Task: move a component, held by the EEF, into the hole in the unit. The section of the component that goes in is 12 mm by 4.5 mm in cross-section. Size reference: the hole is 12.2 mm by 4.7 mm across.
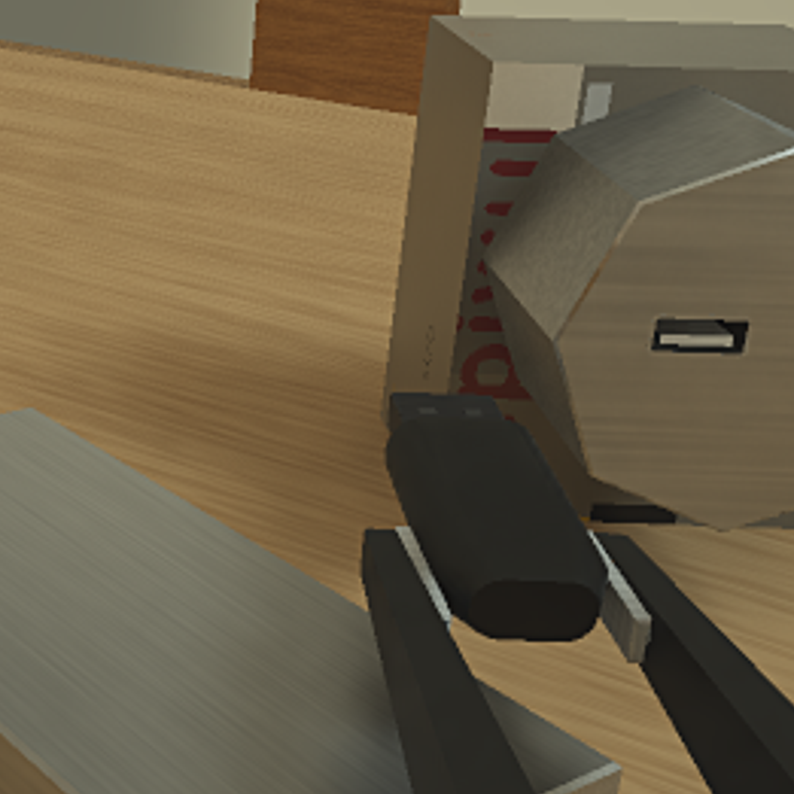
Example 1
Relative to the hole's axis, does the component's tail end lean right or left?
left
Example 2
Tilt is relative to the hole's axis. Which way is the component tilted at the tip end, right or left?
Right
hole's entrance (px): (699, 336)
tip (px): (438, 410)
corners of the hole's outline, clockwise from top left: (656, 317), (749, 320), (742, 354), (650, 351)
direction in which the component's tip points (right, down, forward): [0.07, -0.38, 0.92]
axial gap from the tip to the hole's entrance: 0.0258 m
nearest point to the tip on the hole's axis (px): (781, 411)
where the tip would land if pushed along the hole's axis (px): (394, 335)
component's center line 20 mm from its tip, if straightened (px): (481, 481)
